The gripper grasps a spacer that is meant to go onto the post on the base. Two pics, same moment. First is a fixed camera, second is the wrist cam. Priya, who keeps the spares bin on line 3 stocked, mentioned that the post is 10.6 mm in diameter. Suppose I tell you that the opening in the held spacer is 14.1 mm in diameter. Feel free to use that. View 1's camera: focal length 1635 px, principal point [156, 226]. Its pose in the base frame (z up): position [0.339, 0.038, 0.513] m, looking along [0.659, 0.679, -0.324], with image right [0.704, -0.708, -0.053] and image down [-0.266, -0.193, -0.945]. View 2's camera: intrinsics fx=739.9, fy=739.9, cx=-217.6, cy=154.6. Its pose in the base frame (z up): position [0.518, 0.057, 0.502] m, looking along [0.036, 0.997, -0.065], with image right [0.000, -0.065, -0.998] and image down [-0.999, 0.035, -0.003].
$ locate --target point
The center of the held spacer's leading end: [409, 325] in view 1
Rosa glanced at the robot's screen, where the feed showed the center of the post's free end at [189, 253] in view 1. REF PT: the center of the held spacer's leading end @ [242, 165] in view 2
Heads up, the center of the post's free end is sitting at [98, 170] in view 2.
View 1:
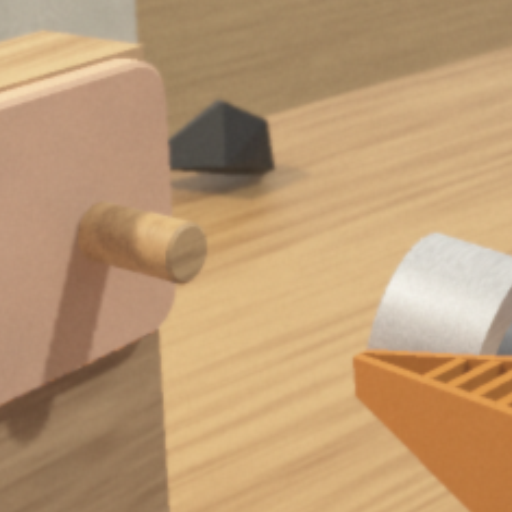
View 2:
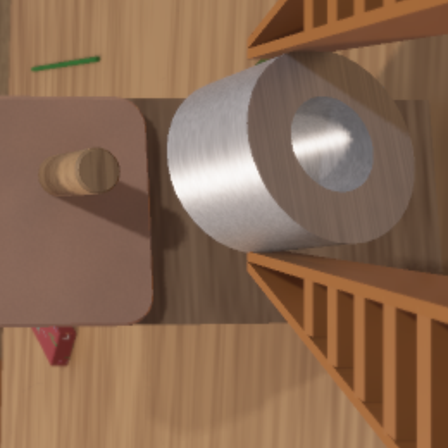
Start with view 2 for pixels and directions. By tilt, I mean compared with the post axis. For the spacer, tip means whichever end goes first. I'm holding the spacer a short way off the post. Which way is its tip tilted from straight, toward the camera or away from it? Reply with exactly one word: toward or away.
toward
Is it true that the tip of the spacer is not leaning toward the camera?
No
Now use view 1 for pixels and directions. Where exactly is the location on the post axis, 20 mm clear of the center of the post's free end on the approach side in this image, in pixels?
[284, 278]
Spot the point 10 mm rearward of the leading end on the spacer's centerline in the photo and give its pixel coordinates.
[471, 346]
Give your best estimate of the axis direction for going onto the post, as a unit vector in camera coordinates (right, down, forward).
[-0.74, -0.18, 0.65]
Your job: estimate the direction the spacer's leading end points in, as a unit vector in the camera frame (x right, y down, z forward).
[-0.82, -0.28, 0.50]
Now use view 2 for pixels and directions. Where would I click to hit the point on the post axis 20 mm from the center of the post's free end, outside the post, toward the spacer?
[148, 164]
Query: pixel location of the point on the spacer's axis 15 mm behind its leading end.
[326, 145]
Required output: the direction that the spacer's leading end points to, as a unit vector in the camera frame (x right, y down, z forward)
[-0.21, 0.21, 0.95]
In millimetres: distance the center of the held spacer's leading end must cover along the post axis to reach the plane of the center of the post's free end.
44.7 mm
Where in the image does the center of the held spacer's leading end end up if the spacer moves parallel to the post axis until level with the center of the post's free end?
[105, 179]
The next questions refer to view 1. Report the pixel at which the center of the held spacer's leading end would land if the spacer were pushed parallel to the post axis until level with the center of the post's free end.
[181, 266]
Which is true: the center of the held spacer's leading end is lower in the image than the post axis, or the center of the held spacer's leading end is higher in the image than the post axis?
Lower
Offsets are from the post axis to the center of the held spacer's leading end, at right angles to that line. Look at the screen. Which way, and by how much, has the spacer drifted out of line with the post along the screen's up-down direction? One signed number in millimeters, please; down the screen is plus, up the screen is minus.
+2.3 mm
